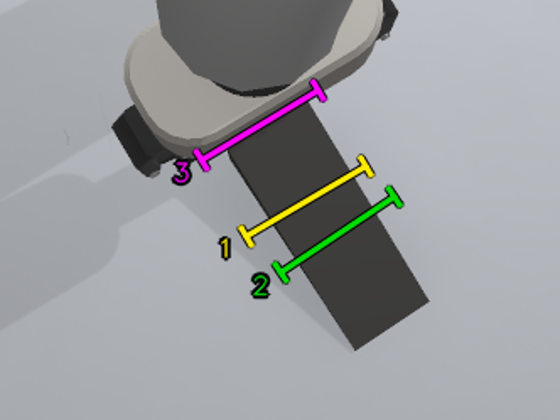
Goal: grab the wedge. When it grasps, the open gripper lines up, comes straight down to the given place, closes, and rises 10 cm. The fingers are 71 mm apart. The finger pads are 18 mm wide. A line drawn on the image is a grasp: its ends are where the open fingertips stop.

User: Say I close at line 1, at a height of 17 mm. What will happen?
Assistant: It's held firmly, and lifts cleanly.
